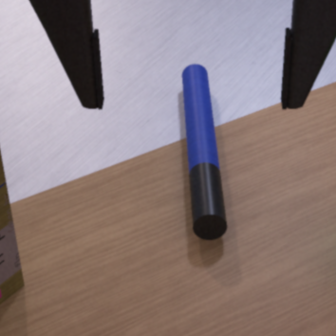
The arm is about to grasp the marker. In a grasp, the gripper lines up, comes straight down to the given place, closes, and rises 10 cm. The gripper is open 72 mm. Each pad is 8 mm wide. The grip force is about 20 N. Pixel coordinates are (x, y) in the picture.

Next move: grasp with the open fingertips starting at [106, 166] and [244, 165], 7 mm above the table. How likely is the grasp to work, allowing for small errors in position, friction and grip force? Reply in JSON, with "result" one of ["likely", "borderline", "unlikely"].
{"result": "likely"}
